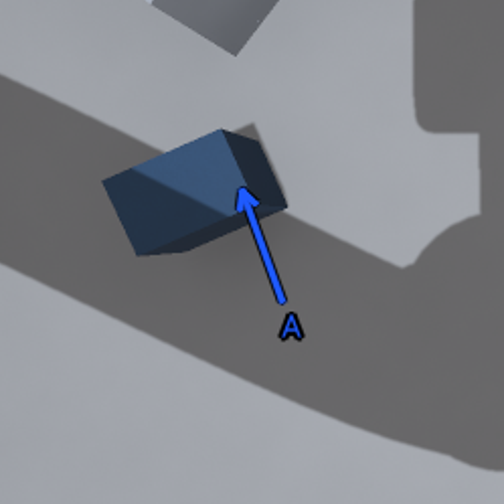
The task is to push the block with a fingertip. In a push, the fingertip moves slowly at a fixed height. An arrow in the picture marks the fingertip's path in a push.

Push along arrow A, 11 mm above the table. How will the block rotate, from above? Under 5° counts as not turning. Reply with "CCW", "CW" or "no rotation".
CCW

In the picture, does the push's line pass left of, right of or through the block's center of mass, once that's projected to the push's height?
Right of it

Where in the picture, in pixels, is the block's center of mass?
[201, 195]

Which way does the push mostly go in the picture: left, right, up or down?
up

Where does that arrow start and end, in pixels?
From [282, 301] to [242, 191]
